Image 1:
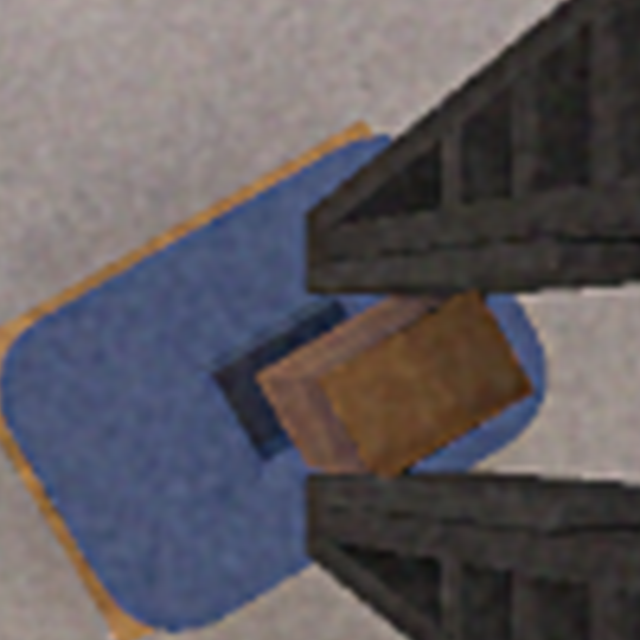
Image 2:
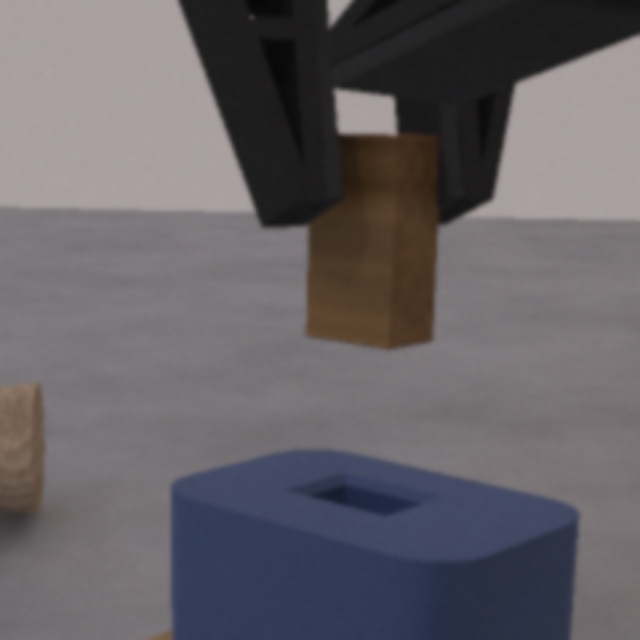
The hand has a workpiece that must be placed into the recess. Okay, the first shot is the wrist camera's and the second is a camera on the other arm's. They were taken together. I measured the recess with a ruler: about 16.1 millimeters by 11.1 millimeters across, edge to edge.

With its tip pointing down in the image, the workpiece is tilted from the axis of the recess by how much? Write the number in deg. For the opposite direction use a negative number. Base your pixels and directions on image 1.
0
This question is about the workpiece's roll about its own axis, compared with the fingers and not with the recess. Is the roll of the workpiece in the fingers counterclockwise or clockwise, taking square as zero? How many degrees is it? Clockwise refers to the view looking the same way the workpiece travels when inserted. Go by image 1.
30° counterclockwise
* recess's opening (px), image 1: [303, 381]
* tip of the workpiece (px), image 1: [348, 381]
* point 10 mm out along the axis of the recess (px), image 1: [322, 381]
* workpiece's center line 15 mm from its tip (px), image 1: [387, 383]
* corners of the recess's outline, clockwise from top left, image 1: [212, 374], [341, 298], [392, 388], [264, 464]
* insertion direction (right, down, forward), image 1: [-0.17, 0.00, 0.99]
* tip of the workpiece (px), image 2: [368, 339]
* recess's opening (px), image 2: [364, 493]
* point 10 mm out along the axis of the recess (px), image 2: [366, 426]
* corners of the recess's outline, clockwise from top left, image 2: [297, 490], [345, 476], [431, 497], [384, 512]
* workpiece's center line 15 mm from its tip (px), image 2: [372, 232]
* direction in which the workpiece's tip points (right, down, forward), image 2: [-0.02, 0.97, 0.24]
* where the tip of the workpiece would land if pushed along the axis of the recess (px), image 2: [364, 493]
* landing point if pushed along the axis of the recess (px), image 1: [302, 381]
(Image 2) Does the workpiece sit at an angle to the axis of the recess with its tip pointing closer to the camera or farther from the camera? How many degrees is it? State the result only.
0°
